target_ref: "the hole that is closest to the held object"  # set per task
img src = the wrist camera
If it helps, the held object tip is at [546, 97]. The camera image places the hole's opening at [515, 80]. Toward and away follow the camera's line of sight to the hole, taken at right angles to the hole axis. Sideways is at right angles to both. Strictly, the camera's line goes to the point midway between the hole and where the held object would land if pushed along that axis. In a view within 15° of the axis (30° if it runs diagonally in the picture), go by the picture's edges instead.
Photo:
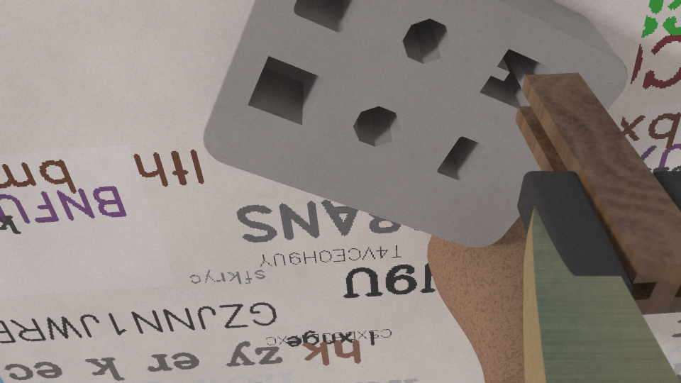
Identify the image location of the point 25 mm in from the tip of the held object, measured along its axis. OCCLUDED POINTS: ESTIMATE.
[590, 169]
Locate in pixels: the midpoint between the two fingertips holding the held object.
[608, 190]
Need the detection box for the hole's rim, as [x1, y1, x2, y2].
[482, 49, 549, 109]
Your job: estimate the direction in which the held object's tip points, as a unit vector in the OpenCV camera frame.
[-0.09, -0.65, 0.76]
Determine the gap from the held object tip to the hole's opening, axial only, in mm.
18.9
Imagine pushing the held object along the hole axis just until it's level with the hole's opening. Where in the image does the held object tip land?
[524, 57]
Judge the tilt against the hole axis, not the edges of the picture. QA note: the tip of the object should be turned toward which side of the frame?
Right
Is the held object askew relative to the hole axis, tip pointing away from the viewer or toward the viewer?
toward
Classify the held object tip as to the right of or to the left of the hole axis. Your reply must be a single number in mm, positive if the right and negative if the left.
4.2
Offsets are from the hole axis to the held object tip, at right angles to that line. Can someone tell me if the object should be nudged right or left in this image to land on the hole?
It should be nudged left.
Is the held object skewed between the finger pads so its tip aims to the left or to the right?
left
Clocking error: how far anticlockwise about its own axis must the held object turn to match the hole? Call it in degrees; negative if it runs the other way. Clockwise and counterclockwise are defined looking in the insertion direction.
-25
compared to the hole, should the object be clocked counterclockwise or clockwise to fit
clockwise
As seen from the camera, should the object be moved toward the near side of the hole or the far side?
far
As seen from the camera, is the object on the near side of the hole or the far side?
near
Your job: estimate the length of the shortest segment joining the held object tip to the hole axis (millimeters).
6.4
